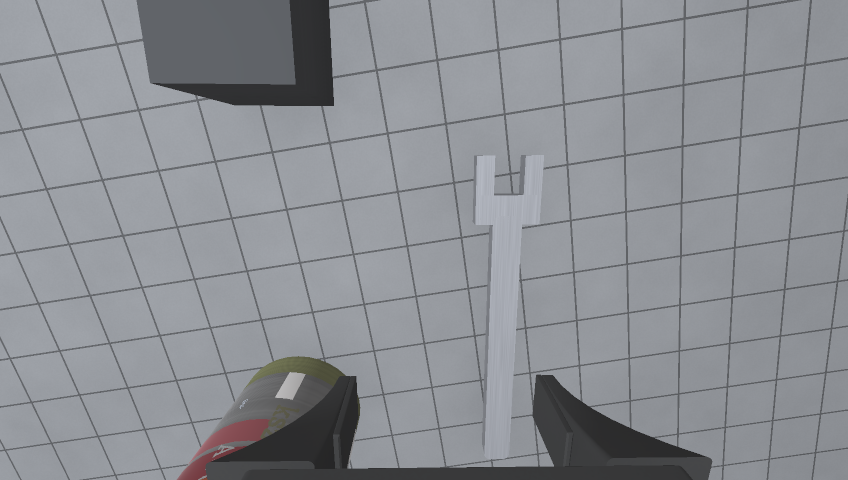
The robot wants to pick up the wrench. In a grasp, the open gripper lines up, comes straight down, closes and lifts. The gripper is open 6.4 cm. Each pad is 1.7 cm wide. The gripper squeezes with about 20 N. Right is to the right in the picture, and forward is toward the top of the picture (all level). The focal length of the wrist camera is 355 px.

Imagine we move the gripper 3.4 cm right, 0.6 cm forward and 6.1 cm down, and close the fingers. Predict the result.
It's held firmly, and lifts cleanly.

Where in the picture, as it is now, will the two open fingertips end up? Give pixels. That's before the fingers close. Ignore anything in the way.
(441, 308) and (562, 308)

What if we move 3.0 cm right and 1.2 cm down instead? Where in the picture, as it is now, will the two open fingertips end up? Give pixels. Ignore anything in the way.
(437, 376) and (598, 375)

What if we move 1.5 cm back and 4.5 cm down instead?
(374, 362) and (503, 361)

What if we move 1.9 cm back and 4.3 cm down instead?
(372, 371) and (502, 370)

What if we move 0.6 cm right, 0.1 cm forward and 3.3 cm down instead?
(382, 346) and (523, 345)

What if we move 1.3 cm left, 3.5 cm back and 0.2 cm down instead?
(330, 471) and (493, 469)
